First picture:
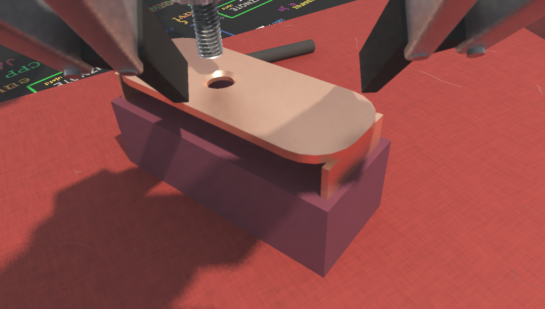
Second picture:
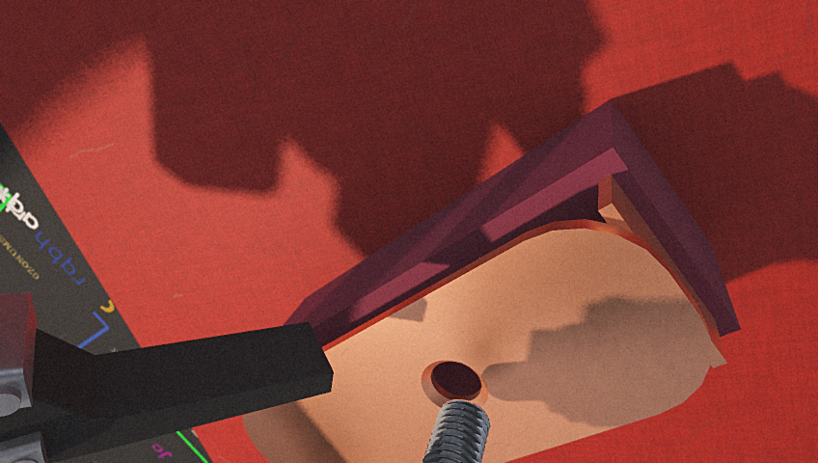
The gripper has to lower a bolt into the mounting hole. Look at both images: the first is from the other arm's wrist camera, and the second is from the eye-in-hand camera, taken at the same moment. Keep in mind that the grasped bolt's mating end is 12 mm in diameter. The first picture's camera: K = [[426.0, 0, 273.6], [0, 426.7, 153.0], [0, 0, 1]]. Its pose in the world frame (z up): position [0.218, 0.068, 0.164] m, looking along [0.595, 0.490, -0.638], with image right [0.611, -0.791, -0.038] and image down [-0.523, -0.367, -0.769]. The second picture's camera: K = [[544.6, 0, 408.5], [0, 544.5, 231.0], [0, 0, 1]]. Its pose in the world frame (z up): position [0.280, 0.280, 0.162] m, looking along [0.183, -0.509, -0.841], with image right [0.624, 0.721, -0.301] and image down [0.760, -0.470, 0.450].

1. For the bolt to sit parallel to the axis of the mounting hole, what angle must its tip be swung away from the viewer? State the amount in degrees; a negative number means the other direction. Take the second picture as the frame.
0

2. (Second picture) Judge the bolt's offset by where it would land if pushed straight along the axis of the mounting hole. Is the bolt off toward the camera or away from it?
toward

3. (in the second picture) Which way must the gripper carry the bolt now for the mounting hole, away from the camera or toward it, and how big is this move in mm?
Away from the camera, 3 mm.

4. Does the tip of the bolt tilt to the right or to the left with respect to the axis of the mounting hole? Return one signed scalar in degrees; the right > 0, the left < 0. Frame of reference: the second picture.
0
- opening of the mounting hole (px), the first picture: [220, 79]
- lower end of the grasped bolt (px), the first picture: [211, 54]
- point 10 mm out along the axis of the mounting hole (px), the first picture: [217, 60]
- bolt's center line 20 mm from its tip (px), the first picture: [205, 12]
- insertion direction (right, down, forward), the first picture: [0.04, 0.77, 0.64]
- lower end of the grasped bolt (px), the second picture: [464, 417]
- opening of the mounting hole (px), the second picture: [454, 387]
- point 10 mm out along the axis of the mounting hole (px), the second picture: [444, 417]
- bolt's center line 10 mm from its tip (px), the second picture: [454, 452]
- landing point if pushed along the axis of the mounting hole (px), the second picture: [474, 384]
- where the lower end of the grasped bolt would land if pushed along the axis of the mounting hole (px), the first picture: [214, 74]

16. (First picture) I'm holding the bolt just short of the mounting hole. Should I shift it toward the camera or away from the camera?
I should shift it toward the camera.
